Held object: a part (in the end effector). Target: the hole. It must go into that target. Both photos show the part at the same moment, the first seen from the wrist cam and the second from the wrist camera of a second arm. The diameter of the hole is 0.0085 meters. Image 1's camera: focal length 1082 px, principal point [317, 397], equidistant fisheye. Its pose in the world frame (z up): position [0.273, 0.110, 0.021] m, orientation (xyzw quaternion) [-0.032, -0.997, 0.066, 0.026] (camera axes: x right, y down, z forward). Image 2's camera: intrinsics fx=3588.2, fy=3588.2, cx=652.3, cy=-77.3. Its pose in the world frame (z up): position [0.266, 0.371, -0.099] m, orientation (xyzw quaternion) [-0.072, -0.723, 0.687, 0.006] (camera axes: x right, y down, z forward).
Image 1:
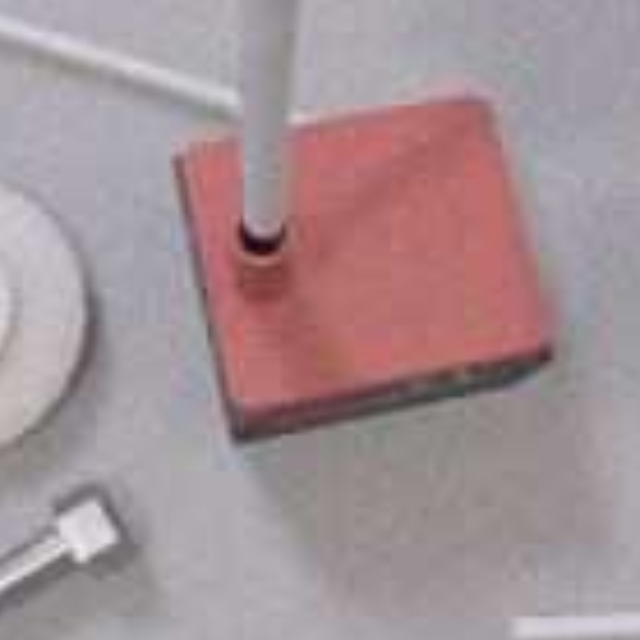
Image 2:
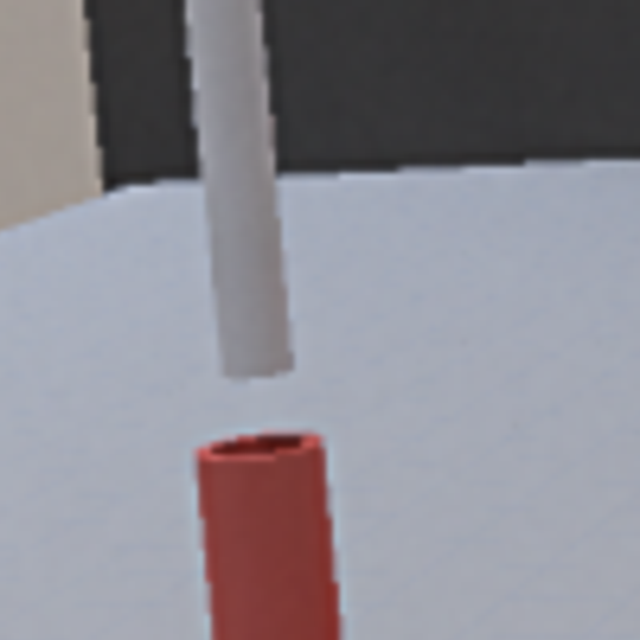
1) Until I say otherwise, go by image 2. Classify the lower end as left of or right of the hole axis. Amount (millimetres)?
0.5 mm right
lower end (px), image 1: [264, 220]
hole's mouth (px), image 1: [261, 233]
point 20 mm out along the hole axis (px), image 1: [261, 197]
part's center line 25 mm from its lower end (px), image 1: [264, 170]
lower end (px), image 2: [257, 372]
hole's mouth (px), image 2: [258, 445]
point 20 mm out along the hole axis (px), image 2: [236, 219]
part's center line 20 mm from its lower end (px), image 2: [236, 145]
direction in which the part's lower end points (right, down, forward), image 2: [0.09, 0.99, 0.06]
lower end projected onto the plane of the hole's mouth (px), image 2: [264, 444]
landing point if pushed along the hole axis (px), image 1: [264, 230]
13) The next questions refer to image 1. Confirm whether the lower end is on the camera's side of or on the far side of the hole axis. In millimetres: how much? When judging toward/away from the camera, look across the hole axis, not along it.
0.4 mm to the far side
